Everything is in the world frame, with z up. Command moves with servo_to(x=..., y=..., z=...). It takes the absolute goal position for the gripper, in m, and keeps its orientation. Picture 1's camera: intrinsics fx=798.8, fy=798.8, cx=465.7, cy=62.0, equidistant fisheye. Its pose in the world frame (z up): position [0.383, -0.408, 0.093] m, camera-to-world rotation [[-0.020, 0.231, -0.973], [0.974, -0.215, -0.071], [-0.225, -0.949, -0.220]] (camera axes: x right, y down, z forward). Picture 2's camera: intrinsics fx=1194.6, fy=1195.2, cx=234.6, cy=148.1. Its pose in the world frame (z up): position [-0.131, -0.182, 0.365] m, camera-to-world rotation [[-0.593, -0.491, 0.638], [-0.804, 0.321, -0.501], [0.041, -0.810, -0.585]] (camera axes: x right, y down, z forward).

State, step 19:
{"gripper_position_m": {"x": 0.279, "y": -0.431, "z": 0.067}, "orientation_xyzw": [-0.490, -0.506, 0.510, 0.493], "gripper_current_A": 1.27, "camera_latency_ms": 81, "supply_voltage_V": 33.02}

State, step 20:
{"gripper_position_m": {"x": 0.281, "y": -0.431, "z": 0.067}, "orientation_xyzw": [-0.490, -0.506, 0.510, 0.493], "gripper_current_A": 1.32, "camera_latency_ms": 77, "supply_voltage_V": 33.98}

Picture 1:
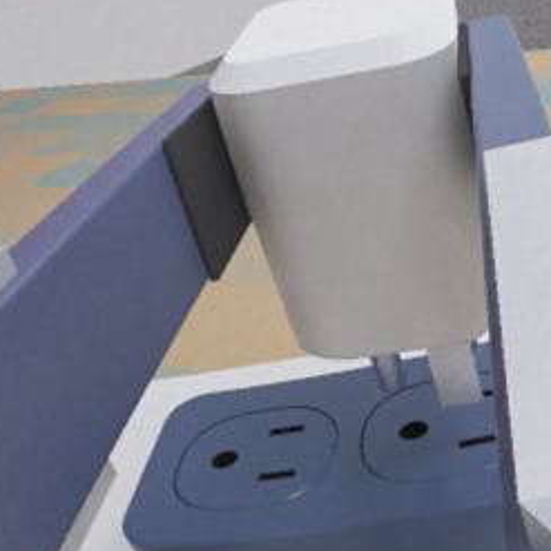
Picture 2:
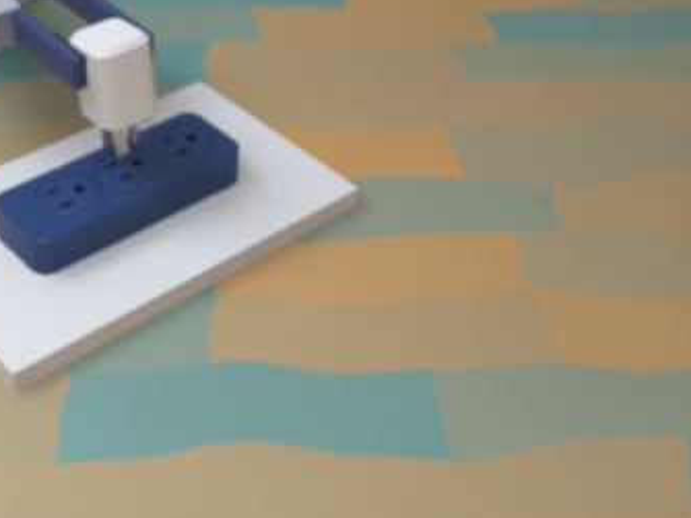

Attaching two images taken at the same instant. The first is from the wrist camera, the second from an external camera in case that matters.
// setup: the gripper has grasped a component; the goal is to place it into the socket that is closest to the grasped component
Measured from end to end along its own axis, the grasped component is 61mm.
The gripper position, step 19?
{"x": 0.279, "y": -0.431, "z": 0.067}
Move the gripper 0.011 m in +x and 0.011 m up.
servo_to(x=0.292, y=-0.431, z=0.078)
